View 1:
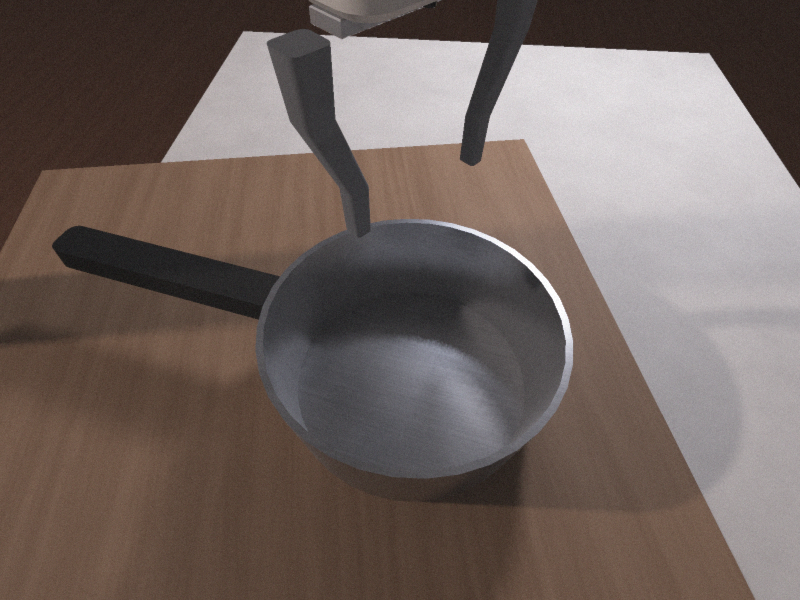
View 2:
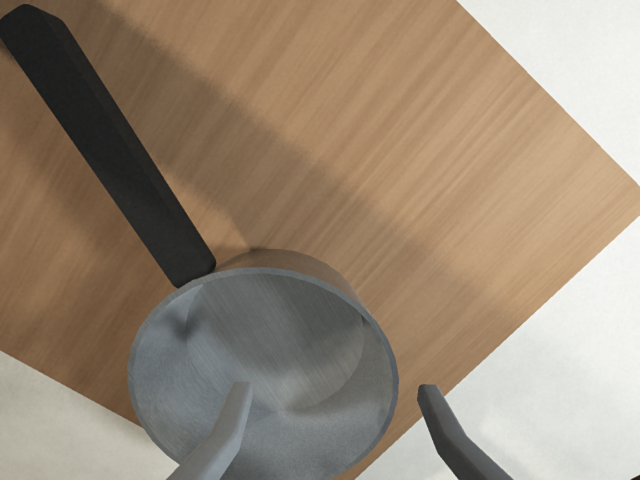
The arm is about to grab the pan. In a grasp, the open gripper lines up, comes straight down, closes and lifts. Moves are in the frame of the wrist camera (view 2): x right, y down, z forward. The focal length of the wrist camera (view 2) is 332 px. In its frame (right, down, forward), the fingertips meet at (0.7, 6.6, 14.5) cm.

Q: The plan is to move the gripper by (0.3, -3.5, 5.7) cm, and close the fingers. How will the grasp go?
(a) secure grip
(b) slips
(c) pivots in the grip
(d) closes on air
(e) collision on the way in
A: c

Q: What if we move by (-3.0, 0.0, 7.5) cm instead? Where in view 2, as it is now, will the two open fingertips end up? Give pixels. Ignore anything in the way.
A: (230, 339) and (339, 341)

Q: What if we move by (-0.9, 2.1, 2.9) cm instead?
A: (247, 406) and (384, 408)

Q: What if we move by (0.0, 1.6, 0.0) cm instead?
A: (252, 427) and (417, 429)

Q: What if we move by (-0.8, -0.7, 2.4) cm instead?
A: (247, 355) and (389, 357)

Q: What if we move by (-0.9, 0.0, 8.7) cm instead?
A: (265, 334) and (368, 336)

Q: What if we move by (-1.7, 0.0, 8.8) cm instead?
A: (254, 333) and (357, 335)

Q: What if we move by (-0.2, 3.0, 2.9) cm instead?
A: (260, 423) and (397, 425)
